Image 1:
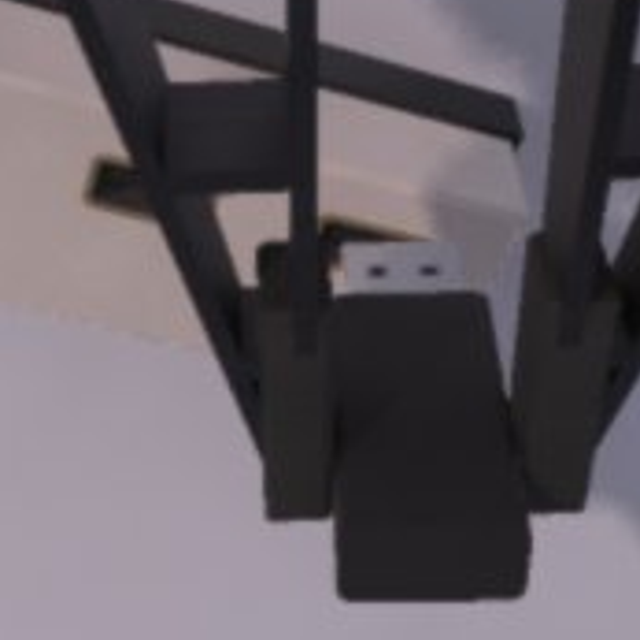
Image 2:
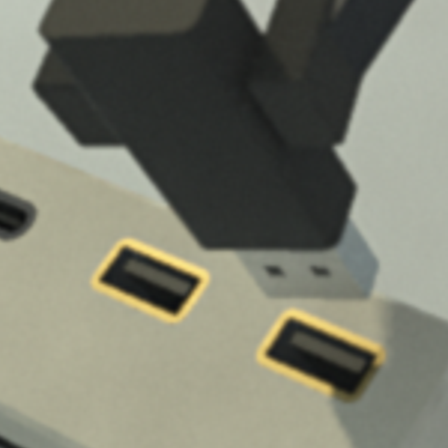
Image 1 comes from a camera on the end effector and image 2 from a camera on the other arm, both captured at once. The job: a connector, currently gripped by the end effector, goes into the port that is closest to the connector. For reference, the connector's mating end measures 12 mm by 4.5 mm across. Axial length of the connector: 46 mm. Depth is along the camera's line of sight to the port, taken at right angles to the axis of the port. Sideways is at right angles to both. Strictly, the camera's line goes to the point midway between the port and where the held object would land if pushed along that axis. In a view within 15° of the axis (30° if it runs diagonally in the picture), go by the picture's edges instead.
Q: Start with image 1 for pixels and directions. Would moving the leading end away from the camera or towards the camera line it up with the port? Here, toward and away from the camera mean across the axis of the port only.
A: away

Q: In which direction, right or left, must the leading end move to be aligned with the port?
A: left

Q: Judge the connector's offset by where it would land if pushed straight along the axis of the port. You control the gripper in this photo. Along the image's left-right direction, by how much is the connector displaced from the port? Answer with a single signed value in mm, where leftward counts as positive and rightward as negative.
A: -3 mm

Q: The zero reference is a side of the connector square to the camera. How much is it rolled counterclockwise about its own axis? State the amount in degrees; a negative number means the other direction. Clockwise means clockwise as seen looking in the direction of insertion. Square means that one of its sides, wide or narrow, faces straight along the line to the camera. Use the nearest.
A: -7

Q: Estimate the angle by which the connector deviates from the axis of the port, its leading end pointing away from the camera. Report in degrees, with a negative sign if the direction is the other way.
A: 3

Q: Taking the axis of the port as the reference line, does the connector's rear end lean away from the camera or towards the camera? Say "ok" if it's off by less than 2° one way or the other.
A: towards

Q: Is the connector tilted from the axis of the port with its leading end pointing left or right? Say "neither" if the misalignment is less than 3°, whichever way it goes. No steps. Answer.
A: neither

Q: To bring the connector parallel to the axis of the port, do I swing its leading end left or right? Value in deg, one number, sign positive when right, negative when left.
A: -1

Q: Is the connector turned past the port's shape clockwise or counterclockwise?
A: counterclockwise

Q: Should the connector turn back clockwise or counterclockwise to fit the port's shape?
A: clockwise

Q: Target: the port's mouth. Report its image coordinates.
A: [370, 252]

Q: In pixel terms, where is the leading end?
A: [399, 259]

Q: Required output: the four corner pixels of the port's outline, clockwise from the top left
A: [325, 218], [432, 247], [415, 284], [309, 256]

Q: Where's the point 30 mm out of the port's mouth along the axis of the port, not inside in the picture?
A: [392, 431]

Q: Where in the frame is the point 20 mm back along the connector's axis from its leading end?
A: [411, 373]

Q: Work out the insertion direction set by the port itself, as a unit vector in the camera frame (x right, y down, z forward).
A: [0.01, -0.69, 0.72]

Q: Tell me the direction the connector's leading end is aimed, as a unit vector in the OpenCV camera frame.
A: [0.03, -0.66, 0.75]

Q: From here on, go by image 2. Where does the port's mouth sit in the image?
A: [320, 355]

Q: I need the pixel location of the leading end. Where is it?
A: [324, 281]

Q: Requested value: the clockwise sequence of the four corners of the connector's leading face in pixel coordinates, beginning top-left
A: [279, 263], [381, 263], [370, 301], [267, 299]

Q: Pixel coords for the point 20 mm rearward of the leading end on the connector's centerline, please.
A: [248, 172]

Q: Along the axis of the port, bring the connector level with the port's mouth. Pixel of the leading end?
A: [350, 317]

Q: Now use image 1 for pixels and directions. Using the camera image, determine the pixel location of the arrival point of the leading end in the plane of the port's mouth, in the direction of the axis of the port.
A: [393, 217]

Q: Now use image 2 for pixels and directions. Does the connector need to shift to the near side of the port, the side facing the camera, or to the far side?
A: near

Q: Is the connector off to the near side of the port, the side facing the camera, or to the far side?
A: far
